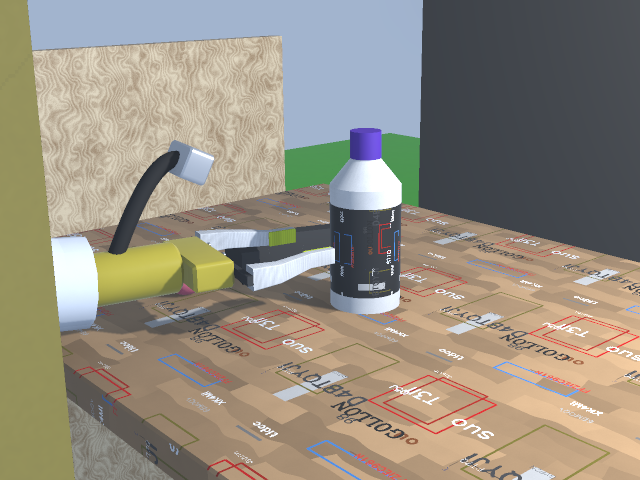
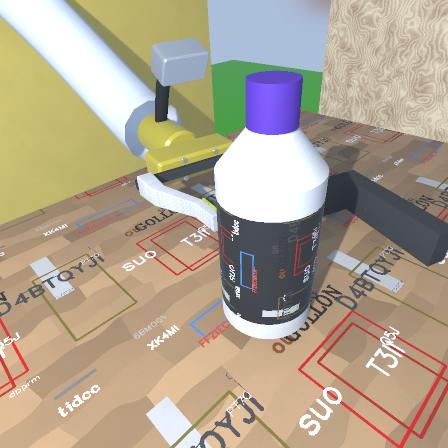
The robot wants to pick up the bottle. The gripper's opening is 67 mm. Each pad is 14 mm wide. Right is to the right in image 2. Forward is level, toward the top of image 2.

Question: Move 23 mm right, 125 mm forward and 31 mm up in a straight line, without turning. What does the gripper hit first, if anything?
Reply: Nothing
